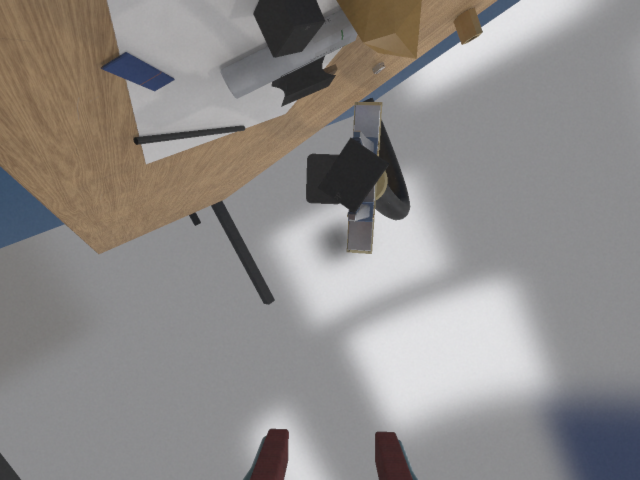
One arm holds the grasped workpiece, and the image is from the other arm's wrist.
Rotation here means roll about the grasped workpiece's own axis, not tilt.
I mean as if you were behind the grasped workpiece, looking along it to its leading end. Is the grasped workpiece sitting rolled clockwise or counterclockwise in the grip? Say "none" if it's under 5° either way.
Counterclockwise
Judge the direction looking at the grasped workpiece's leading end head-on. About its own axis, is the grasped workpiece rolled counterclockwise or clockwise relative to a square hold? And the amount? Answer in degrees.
Clockwise, 32°
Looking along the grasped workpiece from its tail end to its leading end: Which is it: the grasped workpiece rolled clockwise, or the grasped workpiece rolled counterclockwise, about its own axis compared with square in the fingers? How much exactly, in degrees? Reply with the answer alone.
Counterclockwise, 32°
